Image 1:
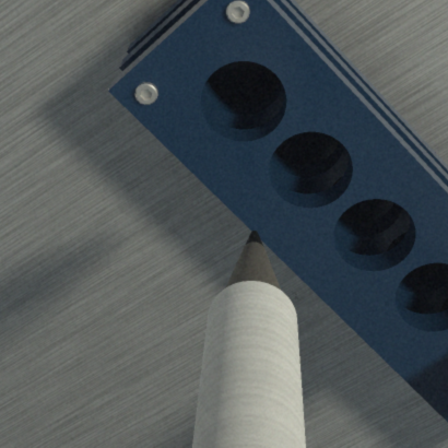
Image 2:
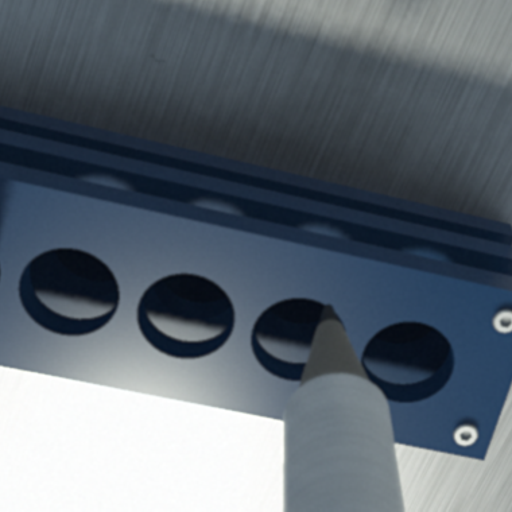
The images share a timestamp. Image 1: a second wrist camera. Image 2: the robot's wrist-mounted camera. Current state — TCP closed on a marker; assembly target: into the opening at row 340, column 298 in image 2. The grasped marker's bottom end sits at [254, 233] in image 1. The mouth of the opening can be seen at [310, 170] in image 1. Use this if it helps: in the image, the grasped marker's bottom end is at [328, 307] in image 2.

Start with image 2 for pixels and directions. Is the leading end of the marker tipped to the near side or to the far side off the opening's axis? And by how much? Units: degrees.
1.2° to the near side
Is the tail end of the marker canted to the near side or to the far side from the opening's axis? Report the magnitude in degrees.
1.2° to the far side
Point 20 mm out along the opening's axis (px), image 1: [319, 219]
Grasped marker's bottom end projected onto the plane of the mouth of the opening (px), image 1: [253, 204]
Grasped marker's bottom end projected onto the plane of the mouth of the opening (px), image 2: [328, 274]
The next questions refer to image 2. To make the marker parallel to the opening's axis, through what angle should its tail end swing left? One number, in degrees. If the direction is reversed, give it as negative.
2.4
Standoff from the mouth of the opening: 11.7 mm
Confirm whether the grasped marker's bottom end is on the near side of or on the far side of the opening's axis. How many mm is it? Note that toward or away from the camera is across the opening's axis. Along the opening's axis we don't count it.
13.1 mm to the near side
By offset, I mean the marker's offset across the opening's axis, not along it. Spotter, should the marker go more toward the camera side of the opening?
No
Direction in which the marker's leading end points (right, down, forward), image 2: [-0.10, -0.35, 0.93]
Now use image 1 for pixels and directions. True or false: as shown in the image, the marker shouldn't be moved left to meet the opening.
True
